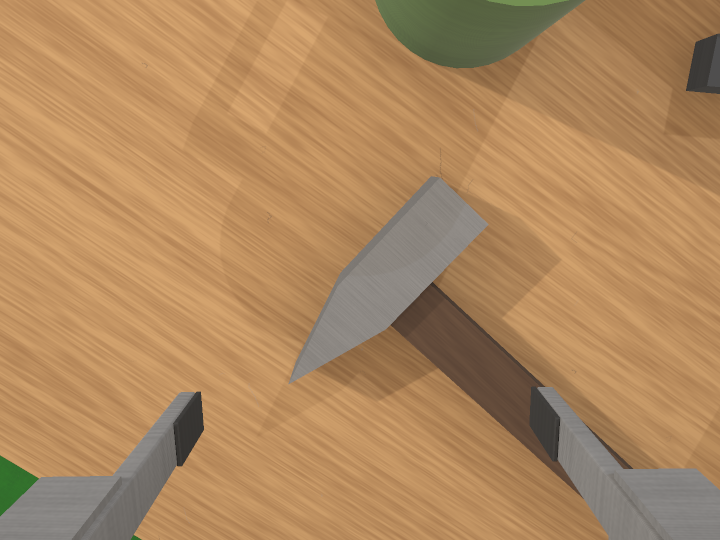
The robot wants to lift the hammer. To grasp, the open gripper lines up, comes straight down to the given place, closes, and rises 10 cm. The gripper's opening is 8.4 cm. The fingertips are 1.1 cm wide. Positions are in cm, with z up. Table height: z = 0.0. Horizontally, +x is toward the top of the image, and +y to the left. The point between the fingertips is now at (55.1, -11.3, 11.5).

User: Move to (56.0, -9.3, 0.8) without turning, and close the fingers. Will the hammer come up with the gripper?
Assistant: No.

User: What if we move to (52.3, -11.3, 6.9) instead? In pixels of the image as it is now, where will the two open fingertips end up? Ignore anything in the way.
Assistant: (246, 422) and (483, 418)

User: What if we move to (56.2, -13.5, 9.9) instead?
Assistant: (293, 348) and (590, 343)

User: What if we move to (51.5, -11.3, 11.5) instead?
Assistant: (210, 533) and (521, 529)

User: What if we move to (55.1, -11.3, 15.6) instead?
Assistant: (135, 513) and (601, 507)

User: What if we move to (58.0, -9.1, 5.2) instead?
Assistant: (190, 258) and (419, 254)

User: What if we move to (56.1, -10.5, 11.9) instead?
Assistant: (162, 380) and (502, 375)

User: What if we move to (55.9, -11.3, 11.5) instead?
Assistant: (199, 380) and (530, 375)
